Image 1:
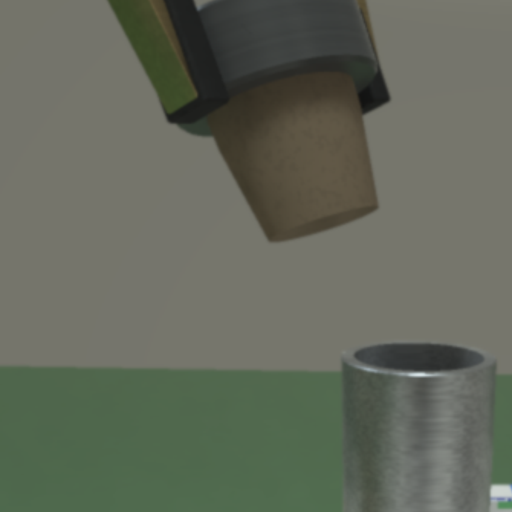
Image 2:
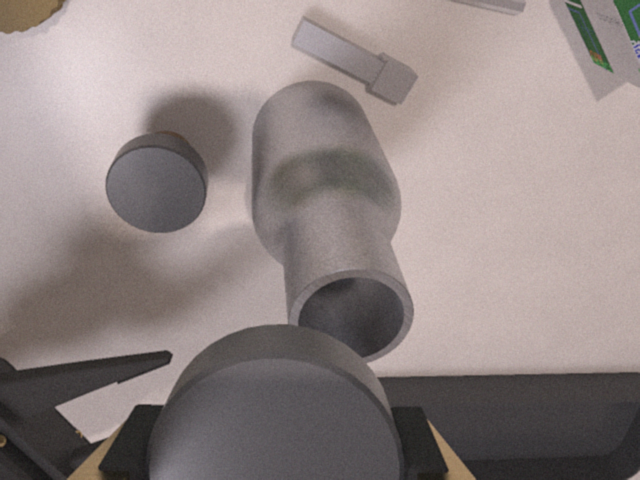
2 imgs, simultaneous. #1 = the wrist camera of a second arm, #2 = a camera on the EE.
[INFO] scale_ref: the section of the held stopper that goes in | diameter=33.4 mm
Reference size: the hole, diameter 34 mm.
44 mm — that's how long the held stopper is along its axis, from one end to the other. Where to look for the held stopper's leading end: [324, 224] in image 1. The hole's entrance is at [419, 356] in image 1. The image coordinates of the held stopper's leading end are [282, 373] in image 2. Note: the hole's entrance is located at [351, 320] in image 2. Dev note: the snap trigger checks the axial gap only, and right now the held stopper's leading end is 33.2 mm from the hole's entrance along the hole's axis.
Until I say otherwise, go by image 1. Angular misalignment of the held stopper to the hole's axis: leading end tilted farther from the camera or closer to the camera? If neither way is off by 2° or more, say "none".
closer
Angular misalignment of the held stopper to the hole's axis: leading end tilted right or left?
right
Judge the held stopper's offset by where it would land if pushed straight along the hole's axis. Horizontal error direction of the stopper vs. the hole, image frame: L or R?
L
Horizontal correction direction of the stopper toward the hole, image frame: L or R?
R
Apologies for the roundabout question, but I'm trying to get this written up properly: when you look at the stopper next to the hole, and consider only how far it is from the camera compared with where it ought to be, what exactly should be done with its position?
Move it farther from the camera
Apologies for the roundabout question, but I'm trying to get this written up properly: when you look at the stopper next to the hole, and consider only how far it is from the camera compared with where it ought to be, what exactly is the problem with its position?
It's too close to the camera
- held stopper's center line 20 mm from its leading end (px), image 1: [293, 137]
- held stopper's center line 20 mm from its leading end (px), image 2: [280, 411]
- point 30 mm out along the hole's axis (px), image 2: [367, 391]
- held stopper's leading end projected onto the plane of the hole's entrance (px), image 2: [278, 294]
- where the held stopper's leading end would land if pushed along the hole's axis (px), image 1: [327, 364]
